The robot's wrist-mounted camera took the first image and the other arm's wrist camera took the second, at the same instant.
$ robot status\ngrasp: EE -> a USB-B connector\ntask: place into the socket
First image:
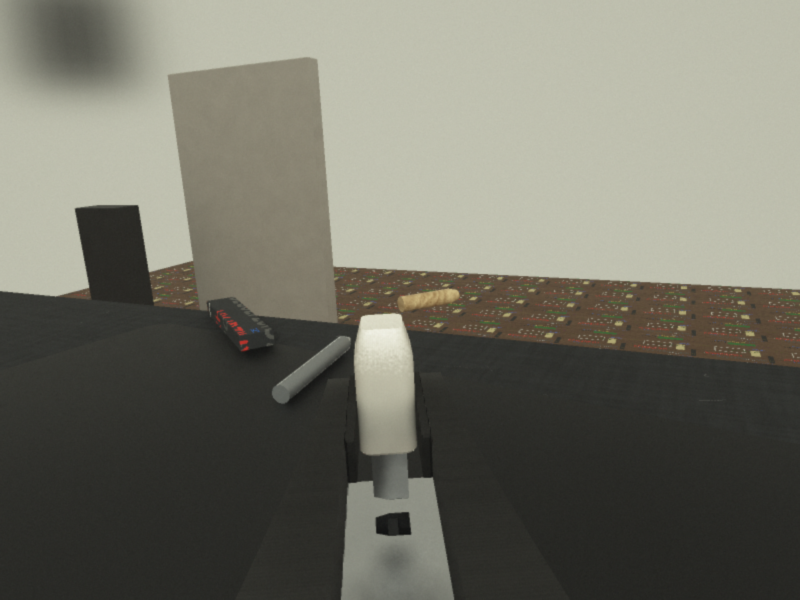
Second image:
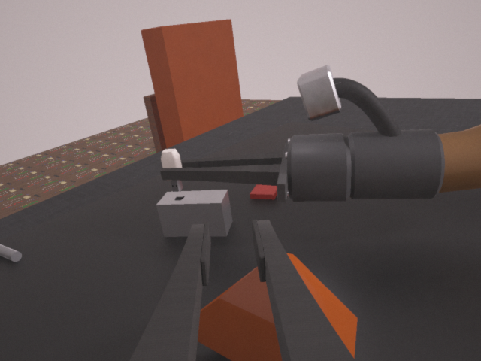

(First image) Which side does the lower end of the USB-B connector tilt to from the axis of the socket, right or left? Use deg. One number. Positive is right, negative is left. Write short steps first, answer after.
Lower end at (391, 489)
30 mm back along its center line: (383, 357)
If it were straight, that would be at (383, 357)
The difference has a component of 0.0 px left
At about 4.97 px/mm, that's 0.0 / 4.97 = 0.0 mm
Its rear end leans asin(0.0 / 30) = 0° that way
Final answer: 0
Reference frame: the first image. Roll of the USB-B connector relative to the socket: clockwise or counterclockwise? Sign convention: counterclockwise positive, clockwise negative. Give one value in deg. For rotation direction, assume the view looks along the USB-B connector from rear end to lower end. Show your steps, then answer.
Across its lower end, its midline runs from (373, 490) to (408, 488)
Matched to the socket, that would run from (373, 490) to (408, 488)
So it's rolled about 0°
Final answer: 0
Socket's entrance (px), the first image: (393, 524)
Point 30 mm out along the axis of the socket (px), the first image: (385, 396)
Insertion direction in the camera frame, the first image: [0.05, 0.97, 0.26]
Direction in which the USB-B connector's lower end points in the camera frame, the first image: [0.05, 0.97, 0.26]
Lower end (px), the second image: (177, 189)
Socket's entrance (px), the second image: (179, 198)
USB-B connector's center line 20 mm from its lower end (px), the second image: (172, 169)
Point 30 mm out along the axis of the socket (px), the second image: (172, 167)
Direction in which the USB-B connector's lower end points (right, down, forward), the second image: [0.13, 0.91, 0.39]
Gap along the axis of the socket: 8.5 mm
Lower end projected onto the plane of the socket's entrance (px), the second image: (179, 198)
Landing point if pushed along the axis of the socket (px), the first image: (393, 524)
